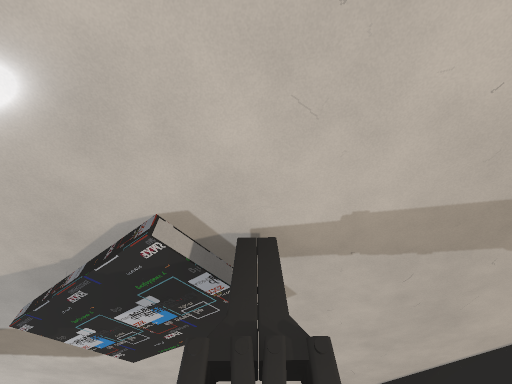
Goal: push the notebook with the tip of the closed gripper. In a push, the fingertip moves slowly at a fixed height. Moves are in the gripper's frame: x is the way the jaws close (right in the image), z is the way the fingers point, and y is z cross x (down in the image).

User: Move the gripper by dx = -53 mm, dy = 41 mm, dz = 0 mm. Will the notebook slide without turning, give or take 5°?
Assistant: Yes.

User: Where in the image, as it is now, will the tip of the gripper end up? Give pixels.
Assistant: [171, 294]

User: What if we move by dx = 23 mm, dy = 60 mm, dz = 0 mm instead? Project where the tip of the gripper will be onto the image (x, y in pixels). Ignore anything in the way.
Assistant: [292, 307]

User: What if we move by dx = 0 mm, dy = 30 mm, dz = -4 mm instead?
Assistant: [257, 289]

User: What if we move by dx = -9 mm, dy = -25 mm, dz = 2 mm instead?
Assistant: [237, 215]
